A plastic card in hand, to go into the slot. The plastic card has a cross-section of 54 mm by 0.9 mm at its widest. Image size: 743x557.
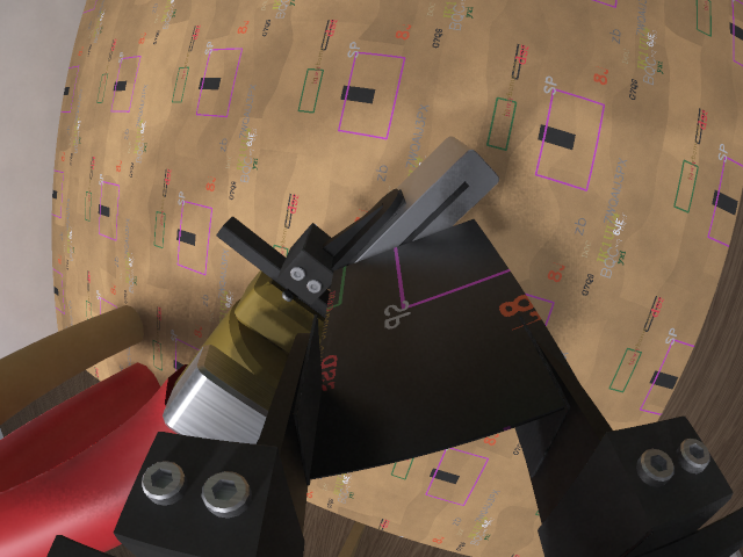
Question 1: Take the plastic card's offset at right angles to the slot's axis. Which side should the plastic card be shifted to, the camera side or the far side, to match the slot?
The camera side, 1.9 mm.

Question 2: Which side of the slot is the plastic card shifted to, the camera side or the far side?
The far side, 1.9 mm.

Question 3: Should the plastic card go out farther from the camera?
No

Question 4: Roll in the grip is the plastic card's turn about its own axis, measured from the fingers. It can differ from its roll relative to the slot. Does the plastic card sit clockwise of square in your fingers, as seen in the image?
No

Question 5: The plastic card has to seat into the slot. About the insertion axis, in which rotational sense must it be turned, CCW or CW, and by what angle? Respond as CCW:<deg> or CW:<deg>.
CCW:25

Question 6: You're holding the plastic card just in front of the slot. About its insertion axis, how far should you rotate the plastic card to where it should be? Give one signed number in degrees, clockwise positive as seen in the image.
-25°

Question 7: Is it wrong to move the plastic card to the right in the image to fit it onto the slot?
No

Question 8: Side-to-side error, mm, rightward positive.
-3.4 mm
